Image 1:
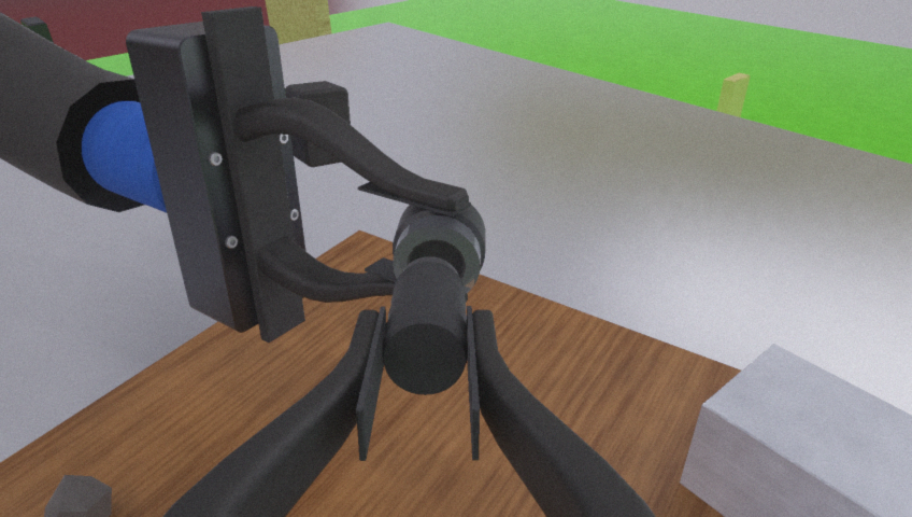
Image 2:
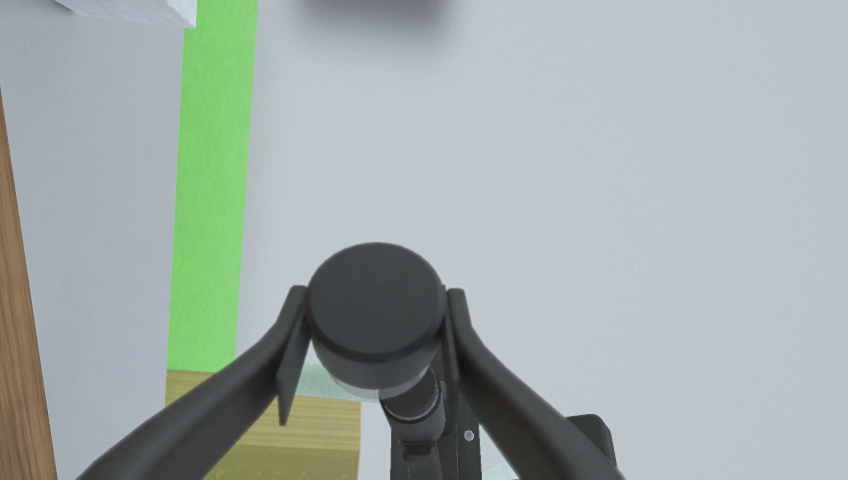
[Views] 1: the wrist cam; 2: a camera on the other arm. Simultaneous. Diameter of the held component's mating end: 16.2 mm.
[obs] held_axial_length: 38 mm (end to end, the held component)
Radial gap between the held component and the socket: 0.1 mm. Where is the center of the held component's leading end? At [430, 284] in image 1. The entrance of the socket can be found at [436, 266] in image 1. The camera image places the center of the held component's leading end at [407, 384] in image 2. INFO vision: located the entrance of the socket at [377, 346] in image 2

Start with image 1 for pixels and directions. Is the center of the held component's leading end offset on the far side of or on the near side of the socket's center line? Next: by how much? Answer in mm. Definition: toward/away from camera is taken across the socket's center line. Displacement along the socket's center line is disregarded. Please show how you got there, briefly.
Image 1: tip at [430, 284], socket at [436, 266]
Image 2: tip at [407, 384], socket at [377, 346]
Let g be the gap along the axis, d the offset away from image 1's camera, and s the offset to the right in image 1
s ≈ -0.9 mm
In image 1 it looks 5.0 mm out along the axis: 0.49 g + 0.87 d = 5.0
In image 2 it looks 7.9 mm across the axis (right is positive): -1.0 d - 0.08 s = 7.9
Solving: g = 24.1 mm, d = -7.8 mm
Answer: 7.8 mm to the near side
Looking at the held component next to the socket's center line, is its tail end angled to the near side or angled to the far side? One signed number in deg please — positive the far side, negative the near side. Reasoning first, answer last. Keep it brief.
If it were straight, the held component would be seen about 31° from end-on
It's seen about 24° from end-on
Its tail end leans 31 - 24 = 7° to the near side, so its tip points to the far side
Answer: -7
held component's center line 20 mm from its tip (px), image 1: [427, 318]
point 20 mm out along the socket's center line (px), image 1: [430, 300]
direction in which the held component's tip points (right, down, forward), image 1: [0.00, -0.36, 0.93]
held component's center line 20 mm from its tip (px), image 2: [413, 405]
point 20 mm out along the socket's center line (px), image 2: [379, 379]
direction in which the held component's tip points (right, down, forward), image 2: [-0.08, -0.55, -0.83]
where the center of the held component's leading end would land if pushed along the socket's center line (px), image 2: [409, 345]
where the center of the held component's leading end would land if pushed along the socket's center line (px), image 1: [437, 243]
